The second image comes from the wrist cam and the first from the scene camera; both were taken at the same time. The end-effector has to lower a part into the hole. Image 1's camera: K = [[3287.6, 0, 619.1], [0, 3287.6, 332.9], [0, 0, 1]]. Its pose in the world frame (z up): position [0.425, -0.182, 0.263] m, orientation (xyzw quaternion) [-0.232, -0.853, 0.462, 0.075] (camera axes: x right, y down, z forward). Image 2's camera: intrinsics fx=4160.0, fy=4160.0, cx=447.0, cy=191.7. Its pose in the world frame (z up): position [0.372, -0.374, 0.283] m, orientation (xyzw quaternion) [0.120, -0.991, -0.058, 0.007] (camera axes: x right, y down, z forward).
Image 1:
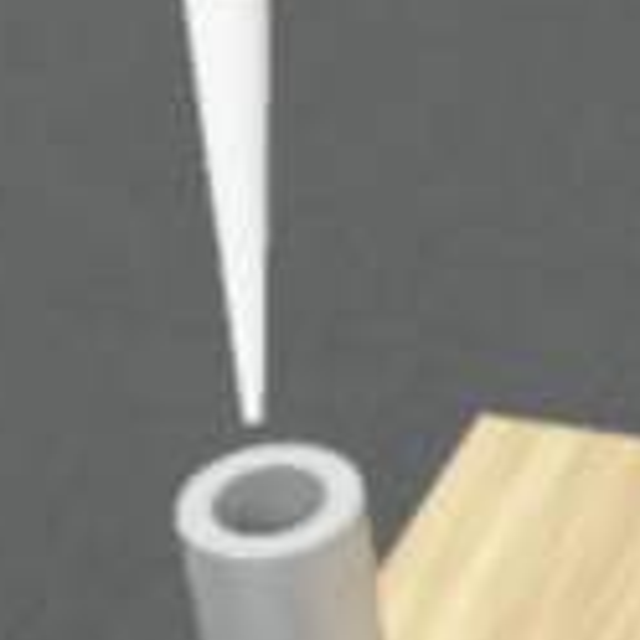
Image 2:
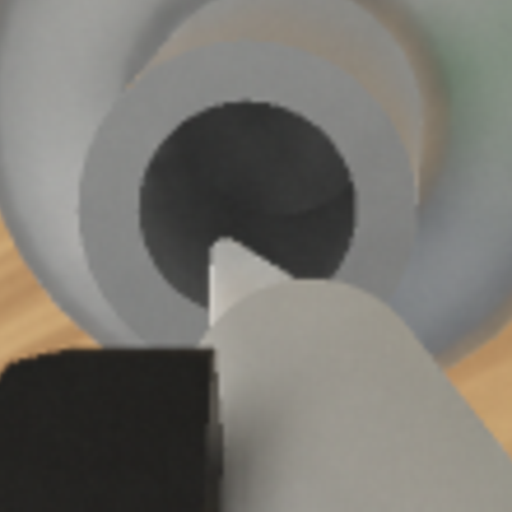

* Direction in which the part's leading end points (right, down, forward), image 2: [-0.12, -0.11, 0.99]
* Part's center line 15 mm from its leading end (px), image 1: [240, 214]
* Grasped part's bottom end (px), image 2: [225, 253]
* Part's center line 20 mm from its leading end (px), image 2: [271, 336]
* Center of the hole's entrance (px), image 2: [247, 209]

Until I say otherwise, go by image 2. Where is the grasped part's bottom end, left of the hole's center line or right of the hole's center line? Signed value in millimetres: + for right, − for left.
-0.4

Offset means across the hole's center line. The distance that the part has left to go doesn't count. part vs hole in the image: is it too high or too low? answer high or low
low

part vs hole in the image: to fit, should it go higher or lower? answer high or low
high
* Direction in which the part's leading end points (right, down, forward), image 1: [0.00, 0.87, 0.49]
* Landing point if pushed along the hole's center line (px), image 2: [236, 227]

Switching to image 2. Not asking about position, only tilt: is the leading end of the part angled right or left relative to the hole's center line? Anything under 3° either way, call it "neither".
Left
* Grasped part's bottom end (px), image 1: [253, 417]
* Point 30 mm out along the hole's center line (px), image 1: [198, 115]
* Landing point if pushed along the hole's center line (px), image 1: [270, 507]
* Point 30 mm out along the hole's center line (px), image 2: [199, 331]
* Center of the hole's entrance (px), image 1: [269, 500]

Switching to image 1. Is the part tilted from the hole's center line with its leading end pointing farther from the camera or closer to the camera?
Closer
